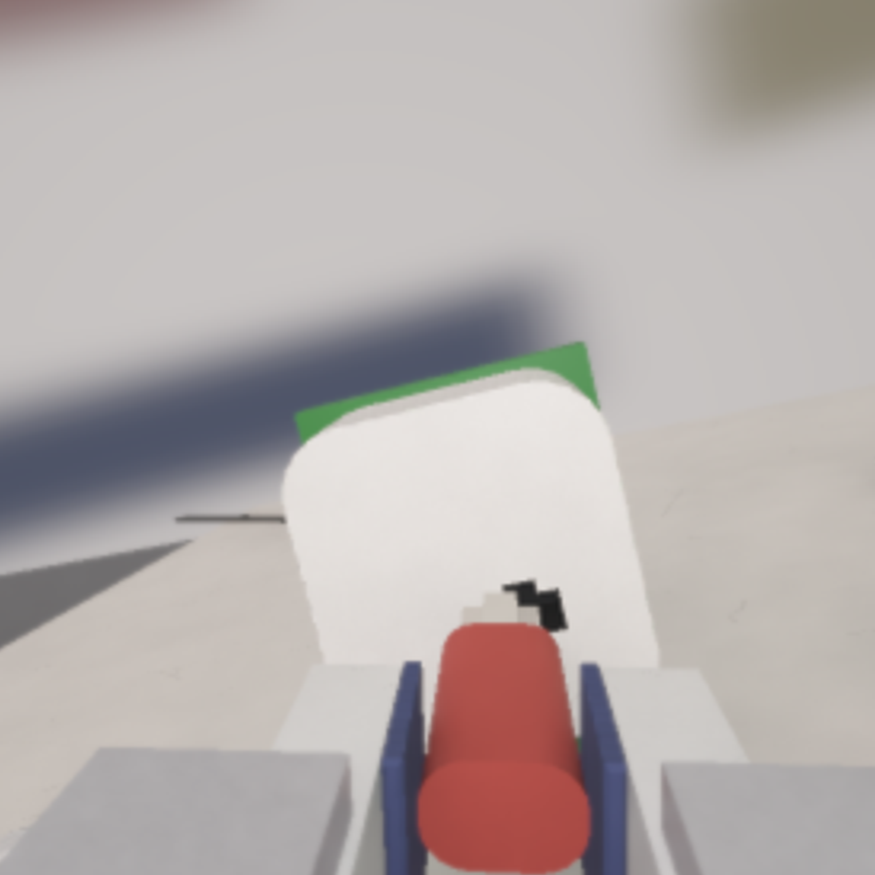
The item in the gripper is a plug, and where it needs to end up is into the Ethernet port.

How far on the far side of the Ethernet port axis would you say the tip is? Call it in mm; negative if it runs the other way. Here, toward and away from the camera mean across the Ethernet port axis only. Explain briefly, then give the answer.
Tip at x=500, y=626, Ethernet port at x=526, y=616
Gap along the axis ≈ 1.3 mm
Pushed straight in, it lands at x=500, y=623
Its miss has a component of 6.9 px further from the camera
Scale that way ≈ 6.1 px/mm
Offset = 6.9 / 6.1 = 1.1 mm
Answer: 1.1
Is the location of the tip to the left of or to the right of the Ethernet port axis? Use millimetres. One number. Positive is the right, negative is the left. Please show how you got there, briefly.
Tip at x=500, y=626, Ethernet port at x=526, y=616
Gap along the axis ≈ 1.3 mm
Pushed straight in, it lands at x=500, y=623
Its miss has a component of 26.1 px to the left
Scale that way ≈ 6.42 px/mm
Offset = 26.1 / 6.42 = 4.1 mm
Answer: -4.1
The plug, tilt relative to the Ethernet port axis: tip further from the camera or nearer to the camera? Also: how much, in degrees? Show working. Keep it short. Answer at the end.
If it were straight, the plug would be seen about 19° from end-on
It's seen about 19° from end-on
Its back end leans 19 - 19 = 0°
Answer: 0°
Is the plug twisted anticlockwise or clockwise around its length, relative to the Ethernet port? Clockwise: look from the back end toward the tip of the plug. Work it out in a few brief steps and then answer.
Across its tip, its midline runs from x=463, y=626 to x=537, y=626
Matched to the Ethernet port, that would run from x=464, y=633 to x=537, y=619
So it's rolled about 12° clockwise
Answer: Clockwise
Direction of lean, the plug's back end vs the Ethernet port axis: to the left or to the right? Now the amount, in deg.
0°
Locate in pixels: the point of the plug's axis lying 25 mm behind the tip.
x=501, y=690
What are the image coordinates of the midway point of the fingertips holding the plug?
x=501, y=759
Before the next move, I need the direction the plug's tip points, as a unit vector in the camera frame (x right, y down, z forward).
[0.14, -0.16, 0.98]
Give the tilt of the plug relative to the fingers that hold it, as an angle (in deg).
1
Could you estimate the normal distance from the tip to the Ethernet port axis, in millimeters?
4.2
